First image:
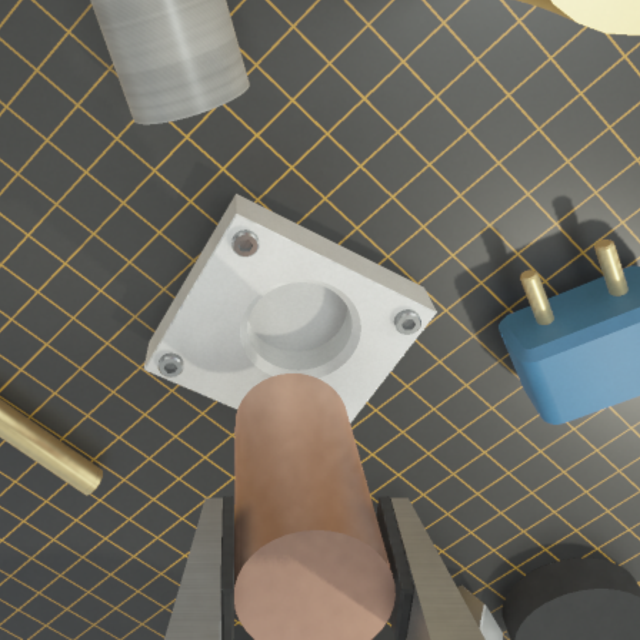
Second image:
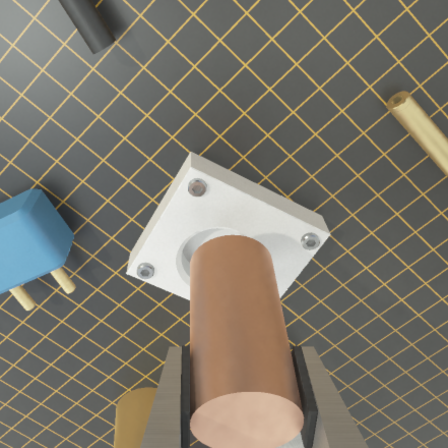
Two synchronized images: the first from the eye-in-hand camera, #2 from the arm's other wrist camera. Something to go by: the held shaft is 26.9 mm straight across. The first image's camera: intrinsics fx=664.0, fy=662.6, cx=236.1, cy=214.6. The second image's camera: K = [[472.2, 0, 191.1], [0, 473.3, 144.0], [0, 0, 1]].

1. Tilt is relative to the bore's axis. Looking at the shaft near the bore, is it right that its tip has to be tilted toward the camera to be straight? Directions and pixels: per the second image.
No

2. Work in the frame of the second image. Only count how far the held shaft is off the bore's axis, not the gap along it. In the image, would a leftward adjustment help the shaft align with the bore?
Yes

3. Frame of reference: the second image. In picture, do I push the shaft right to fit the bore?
No

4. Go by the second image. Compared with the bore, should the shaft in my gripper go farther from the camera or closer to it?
It should go farther from the camera.

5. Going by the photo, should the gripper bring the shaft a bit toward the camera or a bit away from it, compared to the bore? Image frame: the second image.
A bit away from the camera, 13 mm.

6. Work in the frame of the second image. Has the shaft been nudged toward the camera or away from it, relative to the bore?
Toward it
